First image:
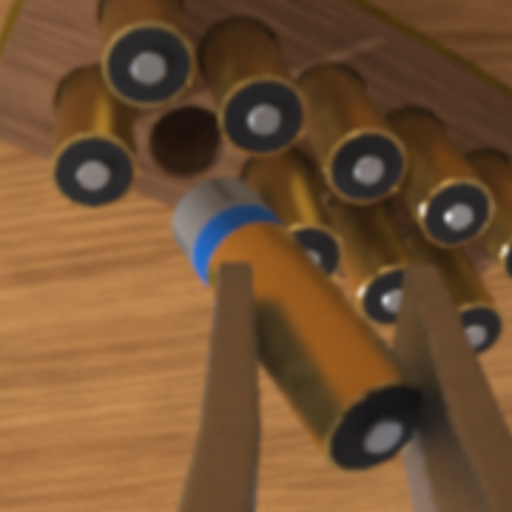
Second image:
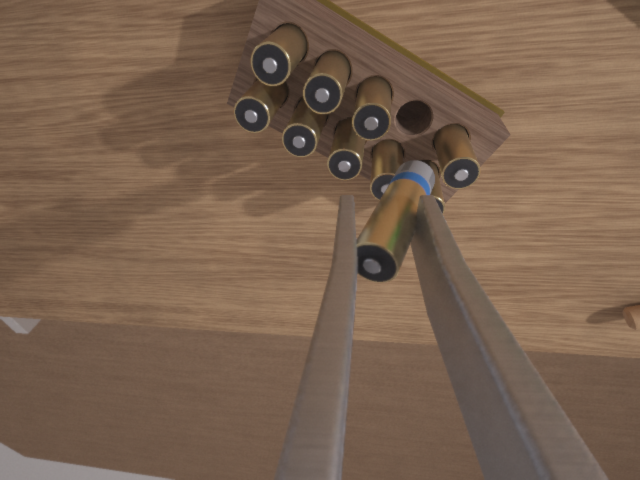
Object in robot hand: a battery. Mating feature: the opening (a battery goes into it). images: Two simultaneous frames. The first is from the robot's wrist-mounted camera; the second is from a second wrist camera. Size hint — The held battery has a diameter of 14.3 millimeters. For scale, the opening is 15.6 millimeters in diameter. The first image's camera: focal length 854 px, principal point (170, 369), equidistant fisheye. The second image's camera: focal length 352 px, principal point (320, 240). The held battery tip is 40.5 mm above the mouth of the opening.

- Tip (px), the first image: (214, 216)
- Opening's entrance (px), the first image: (189, 142)
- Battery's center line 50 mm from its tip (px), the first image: (379, 430)
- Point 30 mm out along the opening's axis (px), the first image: (204, 217)
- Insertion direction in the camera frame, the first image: [-0.07, -0.65, 0.76]
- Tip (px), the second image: (415, 177)
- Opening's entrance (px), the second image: (413, 118)
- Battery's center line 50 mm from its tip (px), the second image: (372, 264)
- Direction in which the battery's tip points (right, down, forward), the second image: [0.42, -0.59, 0.69]
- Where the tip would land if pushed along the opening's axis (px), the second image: (410, 132)
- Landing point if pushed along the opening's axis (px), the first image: (191, 113)

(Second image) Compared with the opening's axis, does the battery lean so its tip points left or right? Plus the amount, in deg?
Right, 15.5 deg

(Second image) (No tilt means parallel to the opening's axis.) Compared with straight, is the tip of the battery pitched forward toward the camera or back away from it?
The tip is pitched back away from the camera.

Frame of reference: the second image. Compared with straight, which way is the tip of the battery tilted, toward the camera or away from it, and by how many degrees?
Away from the camera, 4.6°

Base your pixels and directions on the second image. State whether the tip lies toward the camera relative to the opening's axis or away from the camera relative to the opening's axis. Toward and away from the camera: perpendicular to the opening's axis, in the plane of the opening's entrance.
Away

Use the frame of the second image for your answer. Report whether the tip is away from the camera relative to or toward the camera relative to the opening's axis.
Away

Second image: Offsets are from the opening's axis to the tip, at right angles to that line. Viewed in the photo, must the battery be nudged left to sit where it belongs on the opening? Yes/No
No

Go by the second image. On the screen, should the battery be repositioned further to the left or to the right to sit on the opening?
It should be repositioned further to the right.

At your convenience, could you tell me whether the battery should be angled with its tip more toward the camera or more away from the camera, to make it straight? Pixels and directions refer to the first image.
Away

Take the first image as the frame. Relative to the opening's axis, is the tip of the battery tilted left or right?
Left

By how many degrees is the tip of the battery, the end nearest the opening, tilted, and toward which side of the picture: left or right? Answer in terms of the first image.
15.8° to the left
